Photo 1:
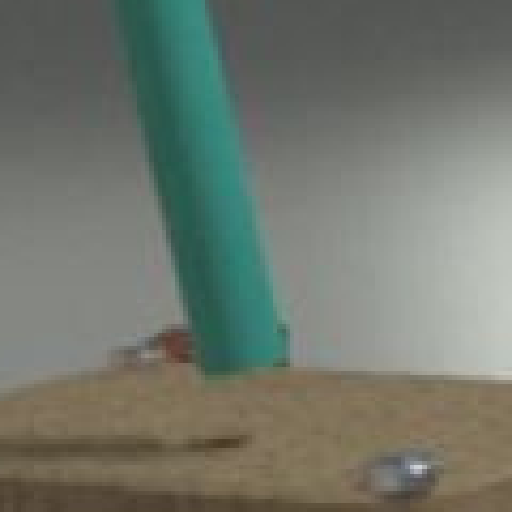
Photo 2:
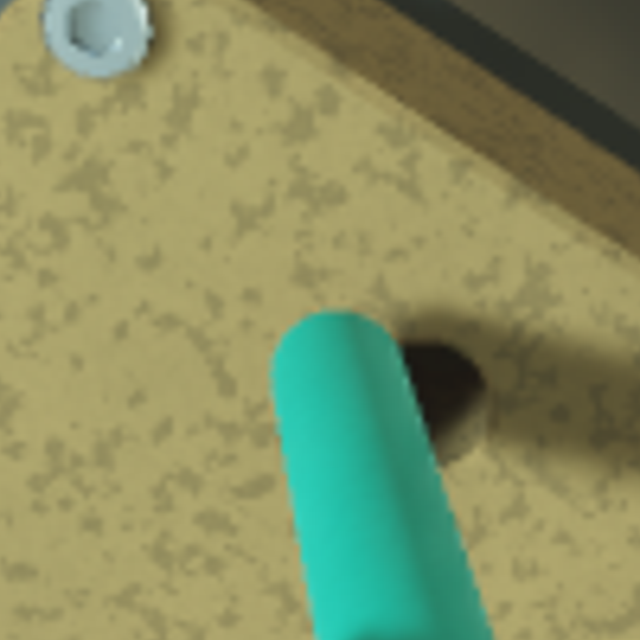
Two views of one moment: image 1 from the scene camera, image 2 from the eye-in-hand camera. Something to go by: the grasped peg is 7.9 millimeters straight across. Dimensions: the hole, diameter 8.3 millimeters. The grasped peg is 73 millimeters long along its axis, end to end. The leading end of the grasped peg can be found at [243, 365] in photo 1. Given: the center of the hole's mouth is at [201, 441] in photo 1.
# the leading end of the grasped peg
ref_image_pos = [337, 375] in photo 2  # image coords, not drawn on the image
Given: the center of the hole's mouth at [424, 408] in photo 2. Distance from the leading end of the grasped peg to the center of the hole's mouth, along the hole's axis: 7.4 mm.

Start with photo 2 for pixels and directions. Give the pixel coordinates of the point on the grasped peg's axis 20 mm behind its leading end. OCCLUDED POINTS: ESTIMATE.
[364, 484]

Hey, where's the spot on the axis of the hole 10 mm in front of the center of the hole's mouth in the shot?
[411, 461]

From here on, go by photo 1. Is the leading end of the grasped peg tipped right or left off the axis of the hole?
Right

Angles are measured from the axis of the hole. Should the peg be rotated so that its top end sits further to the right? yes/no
yes

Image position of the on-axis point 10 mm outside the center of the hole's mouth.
[195, 332]

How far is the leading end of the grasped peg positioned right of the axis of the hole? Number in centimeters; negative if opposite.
0.41

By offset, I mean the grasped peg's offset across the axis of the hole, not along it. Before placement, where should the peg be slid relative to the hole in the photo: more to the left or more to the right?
It should be slid more to the left.

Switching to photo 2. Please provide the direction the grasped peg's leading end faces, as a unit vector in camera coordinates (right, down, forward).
[-0.17, -0.46, 0.87]

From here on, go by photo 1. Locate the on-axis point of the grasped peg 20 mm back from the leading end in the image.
[192, 147]

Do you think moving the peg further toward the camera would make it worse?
Yes

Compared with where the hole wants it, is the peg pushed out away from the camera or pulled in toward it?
Pulled in

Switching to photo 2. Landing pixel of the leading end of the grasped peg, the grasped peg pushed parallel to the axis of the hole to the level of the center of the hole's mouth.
[349, 339]

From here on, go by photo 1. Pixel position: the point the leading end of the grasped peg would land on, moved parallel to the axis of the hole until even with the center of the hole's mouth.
[247, 448]
